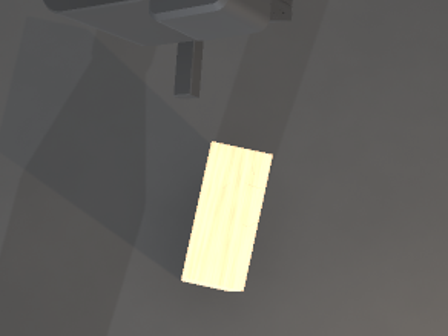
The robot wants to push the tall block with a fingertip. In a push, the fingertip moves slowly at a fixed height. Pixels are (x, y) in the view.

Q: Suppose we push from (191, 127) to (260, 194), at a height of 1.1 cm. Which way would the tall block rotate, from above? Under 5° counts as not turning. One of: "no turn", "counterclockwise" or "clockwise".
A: clockwise
